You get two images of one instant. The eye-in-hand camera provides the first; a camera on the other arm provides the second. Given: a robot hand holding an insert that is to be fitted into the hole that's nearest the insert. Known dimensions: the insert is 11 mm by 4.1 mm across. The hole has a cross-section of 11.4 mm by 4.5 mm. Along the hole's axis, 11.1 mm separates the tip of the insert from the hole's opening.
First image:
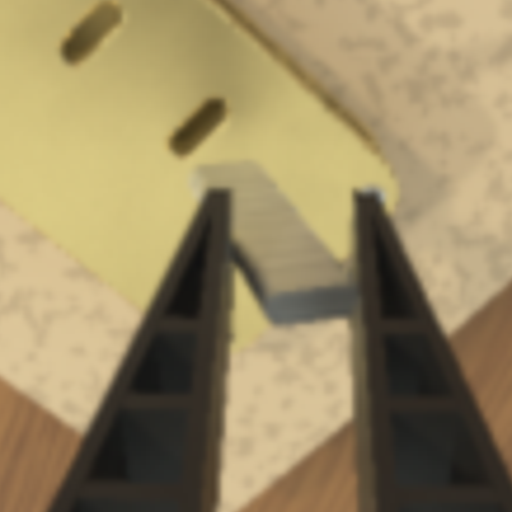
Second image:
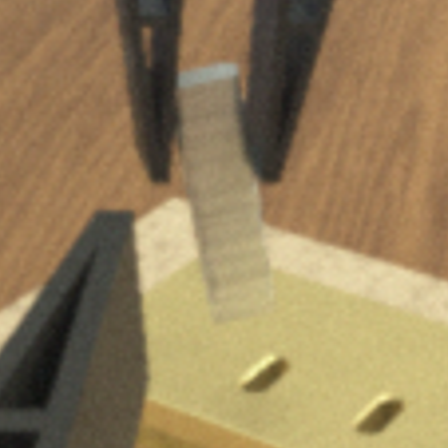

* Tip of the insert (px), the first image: [225, 176]
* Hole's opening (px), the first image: [198, 128]
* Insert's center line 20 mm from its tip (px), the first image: [257, 222]
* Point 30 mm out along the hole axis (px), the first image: [211, 219]
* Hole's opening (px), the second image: [266, 374]
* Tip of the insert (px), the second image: [243, 310]
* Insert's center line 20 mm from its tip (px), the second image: [226, 214]
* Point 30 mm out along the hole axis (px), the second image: [263, 215]
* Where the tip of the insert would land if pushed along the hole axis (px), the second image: [244, 367]
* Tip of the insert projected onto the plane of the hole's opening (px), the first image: [220, 145]
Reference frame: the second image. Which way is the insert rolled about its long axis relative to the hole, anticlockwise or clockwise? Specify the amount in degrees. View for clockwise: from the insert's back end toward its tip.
44° clockwise
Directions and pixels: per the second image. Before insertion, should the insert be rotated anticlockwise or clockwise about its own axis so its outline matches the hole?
Anticlockwise
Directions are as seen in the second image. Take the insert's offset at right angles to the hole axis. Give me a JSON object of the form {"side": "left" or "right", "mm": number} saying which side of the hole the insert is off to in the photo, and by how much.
{"side": "left", "mm": 4}
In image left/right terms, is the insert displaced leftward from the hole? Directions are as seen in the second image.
Yes
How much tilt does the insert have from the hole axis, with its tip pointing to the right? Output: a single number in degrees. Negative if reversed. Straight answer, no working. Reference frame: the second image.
6
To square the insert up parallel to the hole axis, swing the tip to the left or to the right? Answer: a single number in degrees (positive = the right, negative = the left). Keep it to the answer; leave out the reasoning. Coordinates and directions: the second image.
-6
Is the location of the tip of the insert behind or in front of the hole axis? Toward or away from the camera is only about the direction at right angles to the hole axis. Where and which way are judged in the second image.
Behind
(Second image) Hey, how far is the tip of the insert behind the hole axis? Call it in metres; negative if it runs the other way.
0.002
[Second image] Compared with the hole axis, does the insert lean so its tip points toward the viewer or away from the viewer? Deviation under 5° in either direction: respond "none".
Away
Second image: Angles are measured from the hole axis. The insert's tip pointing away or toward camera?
away
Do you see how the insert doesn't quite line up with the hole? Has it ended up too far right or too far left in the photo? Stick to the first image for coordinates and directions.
It's ended up too far right.
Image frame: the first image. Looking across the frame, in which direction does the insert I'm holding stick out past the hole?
To the right.
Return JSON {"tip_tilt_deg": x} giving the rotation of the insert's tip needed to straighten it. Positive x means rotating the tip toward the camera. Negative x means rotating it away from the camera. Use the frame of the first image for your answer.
{"tip_tilt_deg": 7}
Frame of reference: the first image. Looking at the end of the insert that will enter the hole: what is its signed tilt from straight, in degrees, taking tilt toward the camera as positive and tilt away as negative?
-7°
